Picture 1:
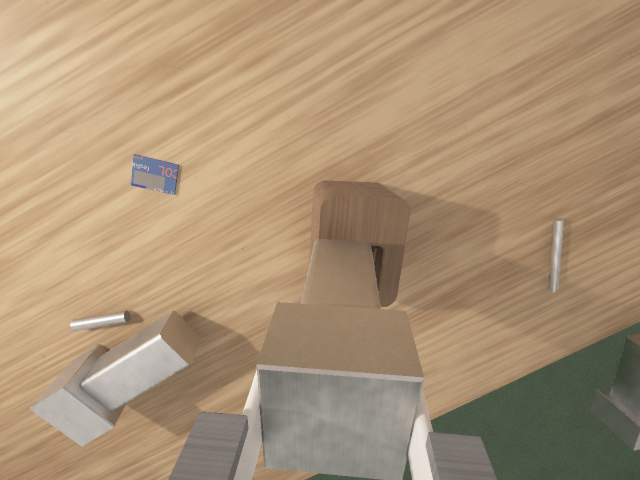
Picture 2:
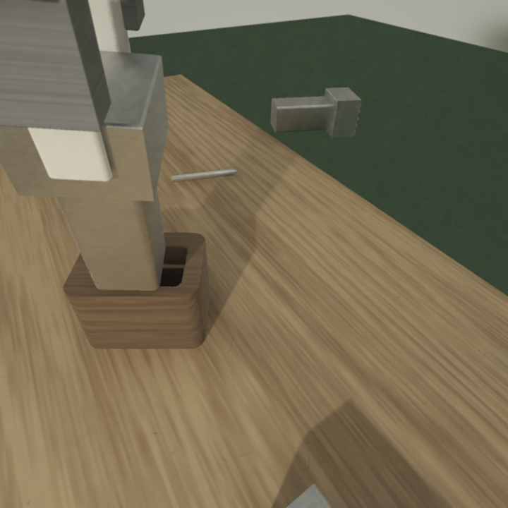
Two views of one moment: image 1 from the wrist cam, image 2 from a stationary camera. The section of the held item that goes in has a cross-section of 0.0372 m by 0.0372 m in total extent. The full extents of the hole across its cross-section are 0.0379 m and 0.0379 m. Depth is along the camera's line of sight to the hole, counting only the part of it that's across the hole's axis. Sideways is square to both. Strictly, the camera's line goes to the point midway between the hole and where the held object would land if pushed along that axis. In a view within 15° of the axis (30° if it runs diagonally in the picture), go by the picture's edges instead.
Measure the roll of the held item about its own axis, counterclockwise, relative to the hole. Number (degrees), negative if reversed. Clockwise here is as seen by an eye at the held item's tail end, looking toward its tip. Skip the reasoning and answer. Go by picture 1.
+2
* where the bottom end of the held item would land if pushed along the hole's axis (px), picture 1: (338, 257)
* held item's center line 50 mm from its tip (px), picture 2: (116, 207)
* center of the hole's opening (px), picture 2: (156, 264)
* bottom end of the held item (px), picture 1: (341, 265)
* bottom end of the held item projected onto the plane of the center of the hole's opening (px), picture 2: (136, 279)
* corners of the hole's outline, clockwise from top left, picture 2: (134, 245), (188, 246), (180, 285), (120, 285)
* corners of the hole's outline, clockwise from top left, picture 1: (331, 245), (384, 246), (378, 293), (327, 293)
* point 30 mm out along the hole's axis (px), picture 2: (148, 229)
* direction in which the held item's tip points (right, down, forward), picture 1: [0.08, -0.41, 0.91]
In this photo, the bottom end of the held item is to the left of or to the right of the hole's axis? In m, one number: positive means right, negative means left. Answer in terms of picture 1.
-0.0076
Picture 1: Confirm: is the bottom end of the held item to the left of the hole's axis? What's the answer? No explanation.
yes
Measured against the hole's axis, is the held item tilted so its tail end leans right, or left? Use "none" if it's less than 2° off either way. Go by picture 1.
left
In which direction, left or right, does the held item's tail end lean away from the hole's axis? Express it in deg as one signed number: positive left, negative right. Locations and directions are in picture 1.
+11
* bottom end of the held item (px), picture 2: (132, 264)
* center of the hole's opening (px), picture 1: (355, 270)
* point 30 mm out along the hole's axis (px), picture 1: (365, 291)
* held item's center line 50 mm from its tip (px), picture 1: (339, 311)
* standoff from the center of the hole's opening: 0.0131 m
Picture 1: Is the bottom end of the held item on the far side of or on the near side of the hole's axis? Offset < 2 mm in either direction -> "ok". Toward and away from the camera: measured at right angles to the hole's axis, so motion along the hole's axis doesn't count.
near side
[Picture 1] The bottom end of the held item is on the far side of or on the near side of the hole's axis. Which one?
near side
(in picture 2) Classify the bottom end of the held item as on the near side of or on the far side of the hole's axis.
near side
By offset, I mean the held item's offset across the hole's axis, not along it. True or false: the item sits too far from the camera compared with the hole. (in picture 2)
False
